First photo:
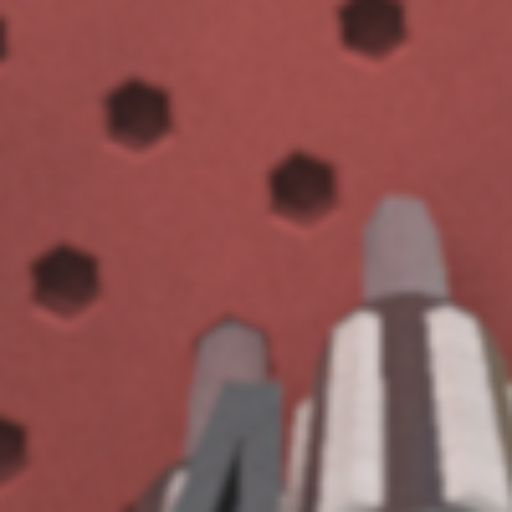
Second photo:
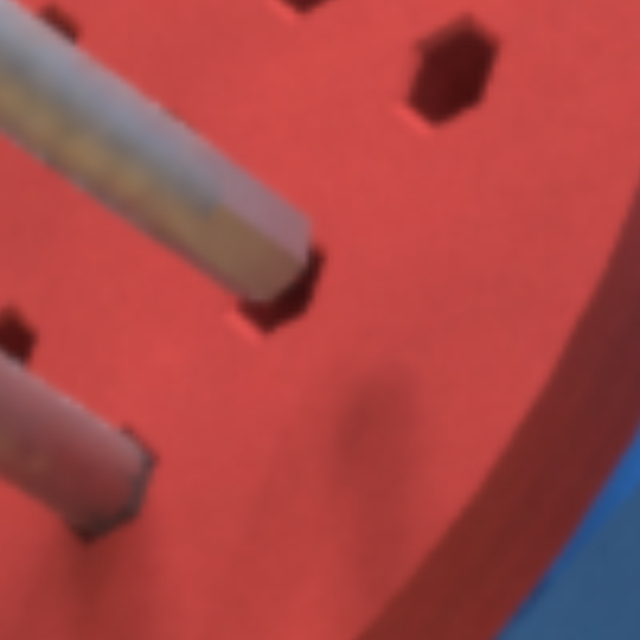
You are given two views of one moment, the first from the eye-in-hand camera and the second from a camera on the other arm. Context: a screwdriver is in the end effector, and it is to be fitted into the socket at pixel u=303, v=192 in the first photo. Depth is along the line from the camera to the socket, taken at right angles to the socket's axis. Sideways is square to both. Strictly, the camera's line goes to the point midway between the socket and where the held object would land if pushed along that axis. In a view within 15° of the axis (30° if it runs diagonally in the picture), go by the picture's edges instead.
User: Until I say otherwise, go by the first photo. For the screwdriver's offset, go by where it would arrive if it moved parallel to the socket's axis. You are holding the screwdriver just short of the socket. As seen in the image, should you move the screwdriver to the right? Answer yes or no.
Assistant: No
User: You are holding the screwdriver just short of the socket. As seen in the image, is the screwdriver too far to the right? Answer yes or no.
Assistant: Yes
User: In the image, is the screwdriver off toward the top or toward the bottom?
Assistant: Bottom
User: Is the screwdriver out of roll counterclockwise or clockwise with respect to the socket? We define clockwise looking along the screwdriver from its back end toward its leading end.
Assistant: counterclockwise
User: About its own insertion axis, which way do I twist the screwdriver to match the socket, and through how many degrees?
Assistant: Clockwise, through 20 degrees.
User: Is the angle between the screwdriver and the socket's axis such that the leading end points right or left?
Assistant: right
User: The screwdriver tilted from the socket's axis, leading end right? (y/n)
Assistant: yes
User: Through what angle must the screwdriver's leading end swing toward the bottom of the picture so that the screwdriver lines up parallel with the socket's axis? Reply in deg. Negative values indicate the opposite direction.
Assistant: -1
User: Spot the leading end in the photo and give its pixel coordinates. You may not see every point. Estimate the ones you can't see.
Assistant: [401, 229]
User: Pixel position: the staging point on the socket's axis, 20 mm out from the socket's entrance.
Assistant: [305, 229]
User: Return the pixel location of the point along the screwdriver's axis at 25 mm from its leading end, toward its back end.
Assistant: [404, 278]
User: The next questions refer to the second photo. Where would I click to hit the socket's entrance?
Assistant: [273, 282]
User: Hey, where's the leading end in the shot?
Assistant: [276, 260]
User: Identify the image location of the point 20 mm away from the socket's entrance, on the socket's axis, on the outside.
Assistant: [100, 160]
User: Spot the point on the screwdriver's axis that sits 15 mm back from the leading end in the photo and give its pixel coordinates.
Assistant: [137, 160]
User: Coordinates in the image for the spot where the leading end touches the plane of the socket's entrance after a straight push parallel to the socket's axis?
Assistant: [362, 321]
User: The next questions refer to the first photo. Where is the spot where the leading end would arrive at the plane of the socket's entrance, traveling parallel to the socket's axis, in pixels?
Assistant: [396, 210]
